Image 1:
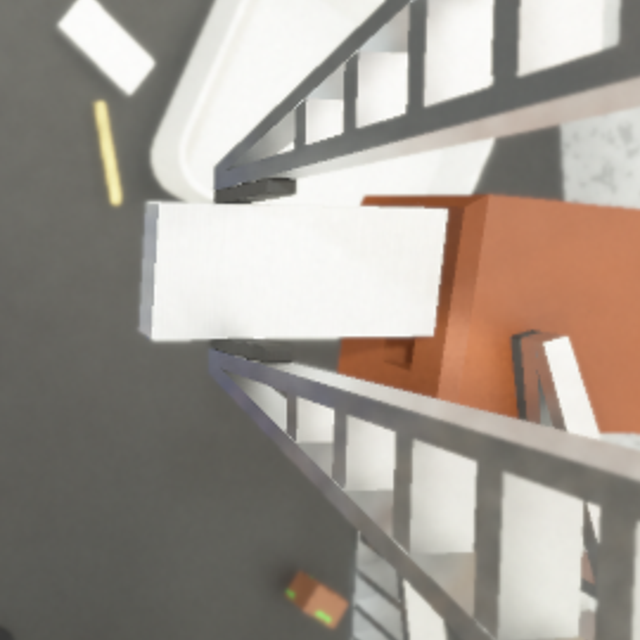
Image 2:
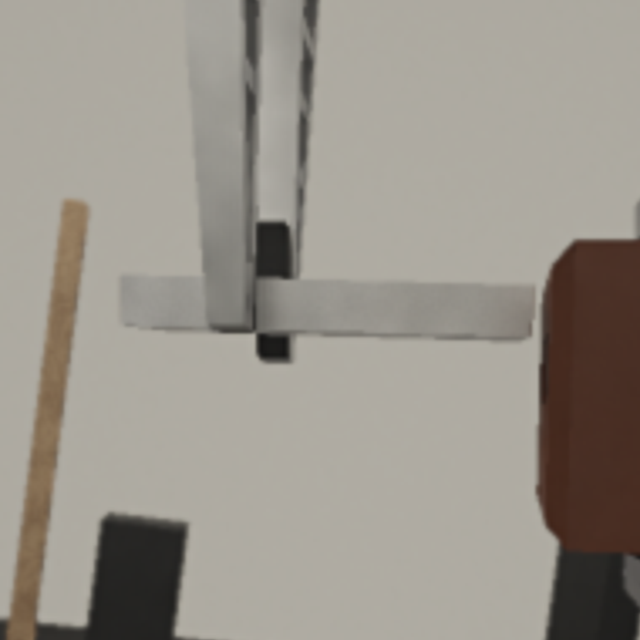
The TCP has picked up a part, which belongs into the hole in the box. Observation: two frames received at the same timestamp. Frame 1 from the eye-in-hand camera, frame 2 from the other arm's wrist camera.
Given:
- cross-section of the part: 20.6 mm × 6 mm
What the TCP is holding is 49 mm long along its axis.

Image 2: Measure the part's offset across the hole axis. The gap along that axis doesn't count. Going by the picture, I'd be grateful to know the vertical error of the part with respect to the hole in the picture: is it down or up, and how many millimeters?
Up, 6.6 mm
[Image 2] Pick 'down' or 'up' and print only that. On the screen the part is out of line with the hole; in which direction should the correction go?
down
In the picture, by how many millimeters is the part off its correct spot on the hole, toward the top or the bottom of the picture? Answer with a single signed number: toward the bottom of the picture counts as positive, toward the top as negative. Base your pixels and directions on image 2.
-6.6 mm
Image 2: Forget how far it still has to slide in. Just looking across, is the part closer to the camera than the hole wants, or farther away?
farther away
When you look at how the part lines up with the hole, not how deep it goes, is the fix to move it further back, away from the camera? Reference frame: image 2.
No
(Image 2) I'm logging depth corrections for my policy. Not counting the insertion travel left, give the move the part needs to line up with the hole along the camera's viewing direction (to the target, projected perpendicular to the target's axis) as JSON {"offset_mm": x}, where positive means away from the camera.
{"offset_mm": -7.1}
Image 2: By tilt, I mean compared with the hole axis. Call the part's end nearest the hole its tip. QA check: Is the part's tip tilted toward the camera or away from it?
The tip is tilted 3° away from the camera.
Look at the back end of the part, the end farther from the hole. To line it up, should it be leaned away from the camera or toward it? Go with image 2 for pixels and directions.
Away
